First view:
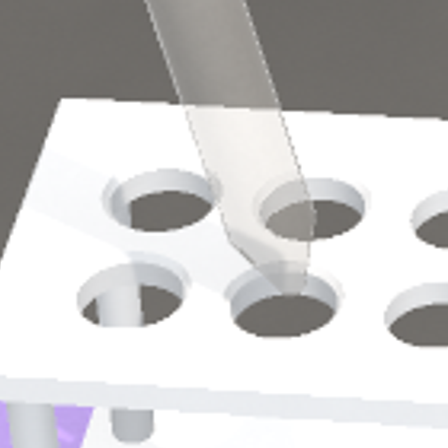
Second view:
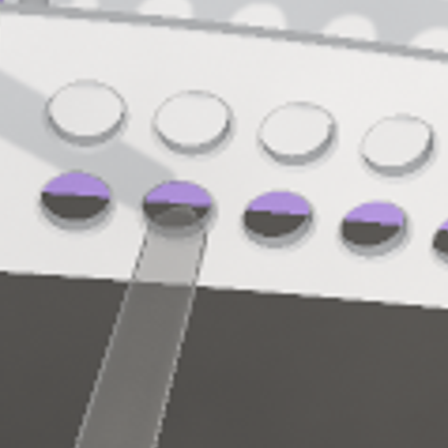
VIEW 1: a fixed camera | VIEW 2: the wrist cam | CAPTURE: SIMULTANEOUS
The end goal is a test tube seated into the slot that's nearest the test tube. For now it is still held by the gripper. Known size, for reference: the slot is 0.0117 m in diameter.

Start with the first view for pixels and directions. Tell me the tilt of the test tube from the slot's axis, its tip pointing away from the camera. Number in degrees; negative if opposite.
-6
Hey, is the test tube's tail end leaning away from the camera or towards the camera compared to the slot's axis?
away
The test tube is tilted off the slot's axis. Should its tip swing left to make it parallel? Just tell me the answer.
yes
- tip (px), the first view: (293, 290)
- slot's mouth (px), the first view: (283, 299)
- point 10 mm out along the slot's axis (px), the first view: (276, 227)
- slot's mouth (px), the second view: (177, 214)
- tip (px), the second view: (184, 210)
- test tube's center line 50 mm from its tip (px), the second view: (130, 397)
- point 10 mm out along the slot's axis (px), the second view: (181, 250)
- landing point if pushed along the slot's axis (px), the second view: (184, 209)
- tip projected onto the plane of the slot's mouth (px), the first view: (294, 293)
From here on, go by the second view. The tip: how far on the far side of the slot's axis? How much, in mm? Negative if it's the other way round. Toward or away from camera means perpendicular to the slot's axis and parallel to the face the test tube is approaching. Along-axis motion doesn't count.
-0.9
